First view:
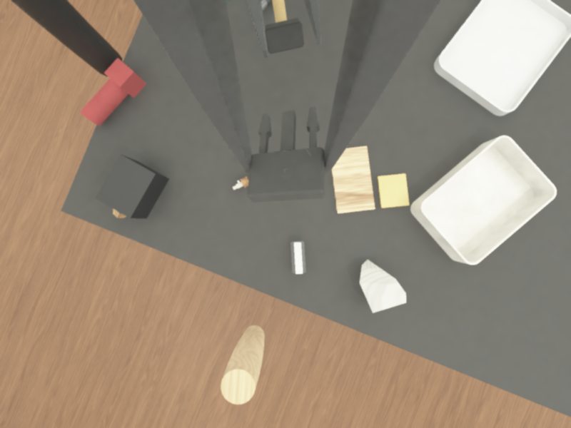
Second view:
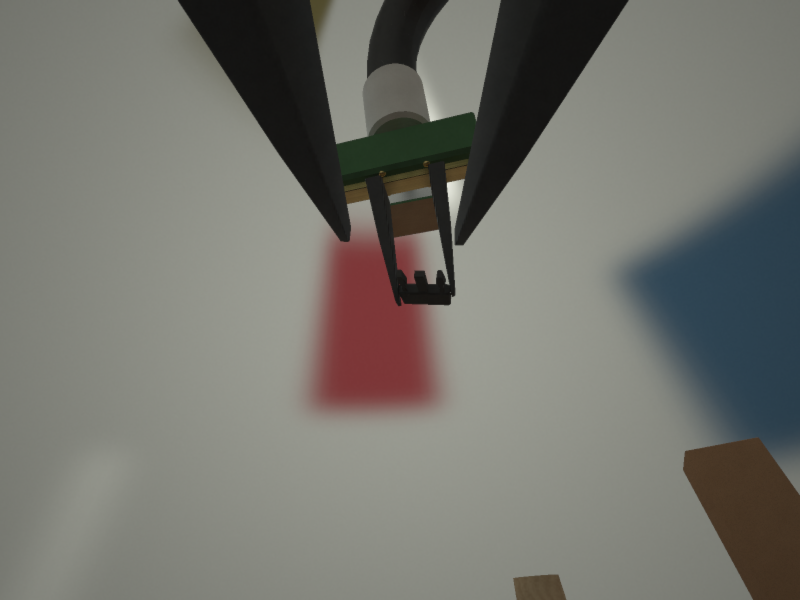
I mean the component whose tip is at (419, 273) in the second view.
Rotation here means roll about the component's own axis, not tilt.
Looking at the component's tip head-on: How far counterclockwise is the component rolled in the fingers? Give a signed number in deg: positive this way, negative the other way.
-12
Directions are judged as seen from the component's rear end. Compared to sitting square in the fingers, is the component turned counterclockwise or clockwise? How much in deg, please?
counterclockwise, 12°
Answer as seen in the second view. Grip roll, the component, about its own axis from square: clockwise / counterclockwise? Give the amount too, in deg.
clockwise, 12°
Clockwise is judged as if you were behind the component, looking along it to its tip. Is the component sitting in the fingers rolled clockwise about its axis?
no
